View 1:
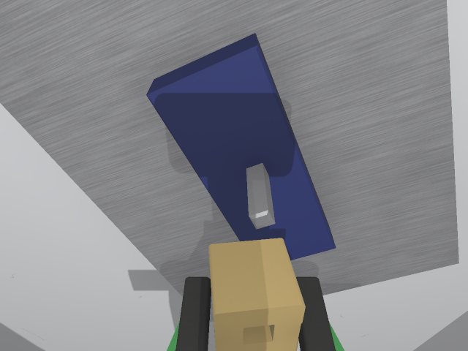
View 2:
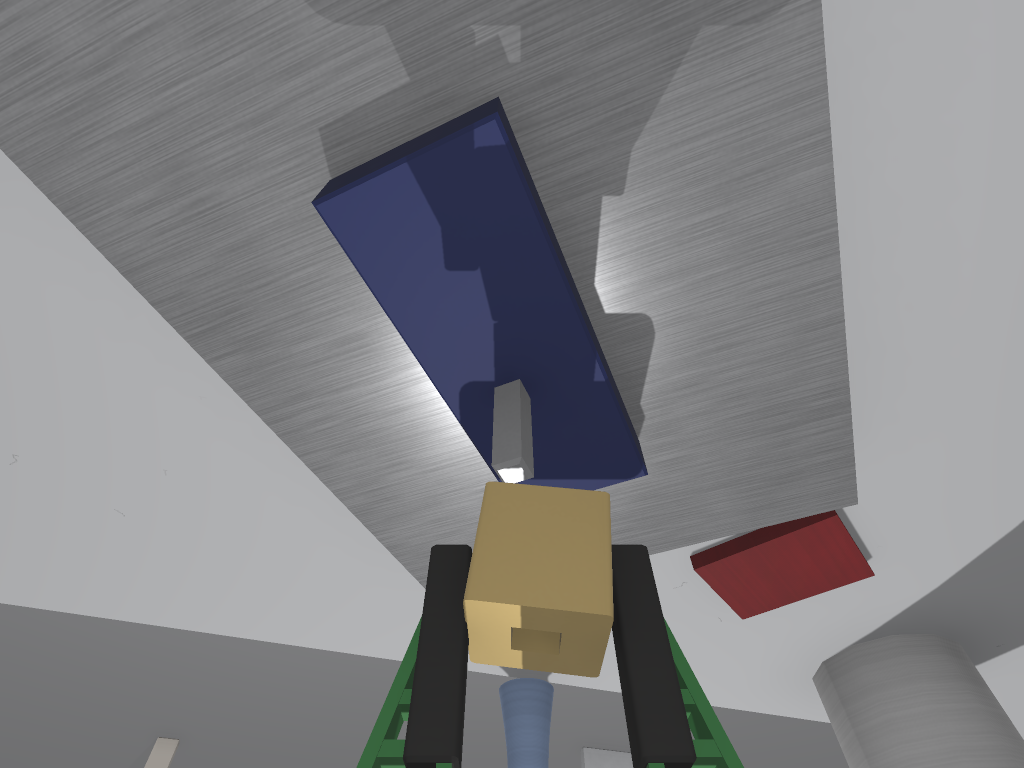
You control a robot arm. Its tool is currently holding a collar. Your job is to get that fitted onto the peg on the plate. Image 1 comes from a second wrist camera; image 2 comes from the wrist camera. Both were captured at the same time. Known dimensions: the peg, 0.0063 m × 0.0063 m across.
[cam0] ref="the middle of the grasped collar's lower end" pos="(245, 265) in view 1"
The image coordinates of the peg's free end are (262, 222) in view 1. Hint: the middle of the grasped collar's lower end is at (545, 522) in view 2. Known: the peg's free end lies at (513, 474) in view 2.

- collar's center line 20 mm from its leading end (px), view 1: (258, 334)
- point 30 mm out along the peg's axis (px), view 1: (270, 314)
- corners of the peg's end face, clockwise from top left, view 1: (252, 219), (266, 214), (272, 224), (258, 228)
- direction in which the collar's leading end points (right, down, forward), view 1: [-0.12, -0.57, 0.82]
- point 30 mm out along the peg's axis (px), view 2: (514, 624)
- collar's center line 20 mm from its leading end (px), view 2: (535, 640)
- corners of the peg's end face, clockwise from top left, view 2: (497, 470), (519, 463), (528, 479), (507, 485)
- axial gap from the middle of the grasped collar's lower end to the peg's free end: 14 mm
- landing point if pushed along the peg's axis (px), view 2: (541, 463)
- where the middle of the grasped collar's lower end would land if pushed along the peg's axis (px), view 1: (244, 229)
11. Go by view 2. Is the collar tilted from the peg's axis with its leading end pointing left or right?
right
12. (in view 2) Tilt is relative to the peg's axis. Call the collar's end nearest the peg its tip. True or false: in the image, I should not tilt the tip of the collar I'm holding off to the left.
False
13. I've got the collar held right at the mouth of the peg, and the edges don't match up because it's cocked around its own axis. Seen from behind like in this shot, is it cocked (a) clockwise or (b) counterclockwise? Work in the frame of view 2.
a
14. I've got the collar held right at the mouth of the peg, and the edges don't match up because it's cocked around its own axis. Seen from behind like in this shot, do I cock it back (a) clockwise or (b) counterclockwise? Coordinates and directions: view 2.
b
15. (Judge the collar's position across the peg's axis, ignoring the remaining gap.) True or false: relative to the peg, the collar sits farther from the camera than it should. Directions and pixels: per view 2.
False
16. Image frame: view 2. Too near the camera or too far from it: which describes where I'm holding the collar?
Too near the camera.
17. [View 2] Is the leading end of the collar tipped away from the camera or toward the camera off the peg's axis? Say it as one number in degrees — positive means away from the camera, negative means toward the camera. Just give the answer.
-3
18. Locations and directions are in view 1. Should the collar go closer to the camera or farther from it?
Closer
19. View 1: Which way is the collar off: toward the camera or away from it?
Away from the camera, 3 mm.
